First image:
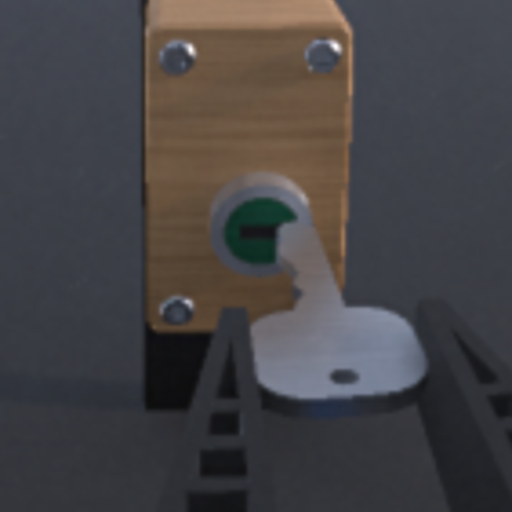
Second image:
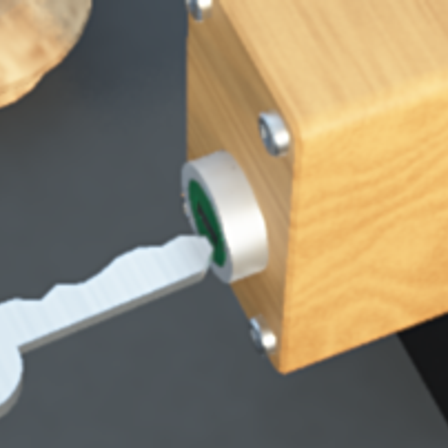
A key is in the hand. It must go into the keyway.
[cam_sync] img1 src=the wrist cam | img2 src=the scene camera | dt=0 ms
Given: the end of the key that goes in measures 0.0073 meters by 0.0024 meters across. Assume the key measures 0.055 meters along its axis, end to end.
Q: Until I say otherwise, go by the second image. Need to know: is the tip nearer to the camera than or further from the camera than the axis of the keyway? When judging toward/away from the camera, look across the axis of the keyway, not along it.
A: Nearer
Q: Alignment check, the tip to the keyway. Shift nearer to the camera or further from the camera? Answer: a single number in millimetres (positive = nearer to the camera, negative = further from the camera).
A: -3.8
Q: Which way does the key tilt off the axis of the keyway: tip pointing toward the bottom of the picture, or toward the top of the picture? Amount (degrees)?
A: 2 degrees up
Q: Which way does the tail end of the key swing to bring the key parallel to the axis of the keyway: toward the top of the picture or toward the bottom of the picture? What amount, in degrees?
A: 2 degrees up
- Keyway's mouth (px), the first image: (261, 231)
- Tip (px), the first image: (291, 228)
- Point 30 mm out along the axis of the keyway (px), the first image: (276, 316)
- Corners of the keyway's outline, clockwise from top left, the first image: (239, 224), (284, 223), (284, 238), (239, 239)
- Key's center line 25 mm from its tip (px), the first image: (313, 296)
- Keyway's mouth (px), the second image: (206, 223)
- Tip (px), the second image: (209, 248)
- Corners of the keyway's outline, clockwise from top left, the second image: (195, 196), (218, 238), (217, 249), (195, 208)
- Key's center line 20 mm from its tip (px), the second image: (82, 299)
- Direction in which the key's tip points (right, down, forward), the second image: [0.90, -0.39, 0.20]
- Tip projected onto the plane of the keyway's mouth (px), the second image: (221, 243)
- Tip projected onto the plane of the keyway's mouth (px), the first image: (290, 223)
